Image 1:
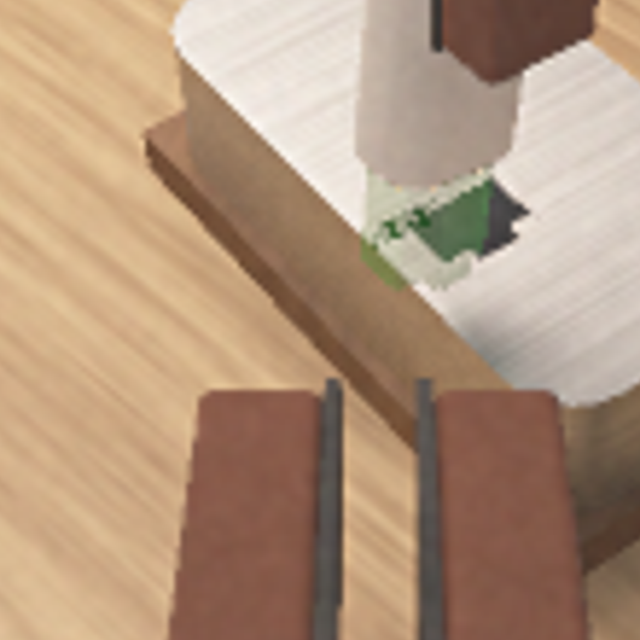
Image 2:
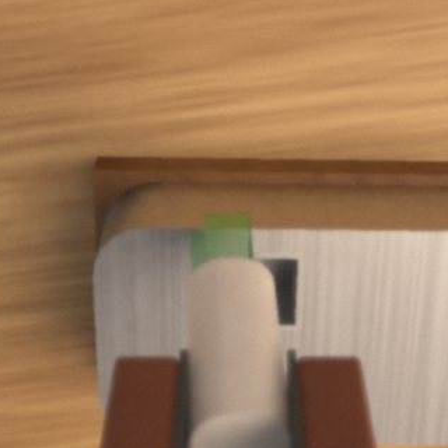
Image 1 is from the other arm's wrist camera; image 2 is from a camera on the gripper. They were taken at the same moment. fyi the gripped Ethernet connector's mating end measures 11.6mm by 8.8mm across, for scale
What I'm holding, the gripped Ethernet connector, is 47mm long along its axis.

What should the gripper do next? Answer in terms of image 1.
Swing the gripped Ethernet connector's rear end 6 degrees to the left and 8 degrees nearer to the camera, pivoting on its tip. Move the gripped Ethernet connector 5.5 mm to the right and 13.8 mm further from the camera. Then push it straight in.
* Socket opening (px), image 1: [469, 219]
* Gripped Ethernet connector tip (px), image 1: [420, 257]
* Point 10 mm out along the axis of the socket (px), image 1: [469, 158]
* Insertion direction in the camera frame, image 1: [0.04, 0.67, 0.74]
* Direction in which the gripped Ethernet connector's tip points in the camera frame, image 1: [-0.07, 0.76, 0.64]
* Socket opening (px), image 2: [274, 292]
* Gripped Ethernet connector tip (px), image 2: [227, 245]
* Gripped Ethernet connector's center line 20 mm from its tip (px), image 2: [232, 326]
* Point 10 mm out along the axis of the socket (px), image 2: [276, 320]
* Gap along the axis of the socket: 9.2 mm
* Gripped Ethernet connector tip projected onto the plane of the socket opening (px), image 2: [227, 221]
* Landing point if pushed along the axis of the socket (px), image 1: [422, 312]
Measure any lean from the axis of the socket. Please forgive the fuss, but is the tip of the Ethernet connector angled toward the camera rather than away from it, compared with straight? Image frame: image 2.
Yes
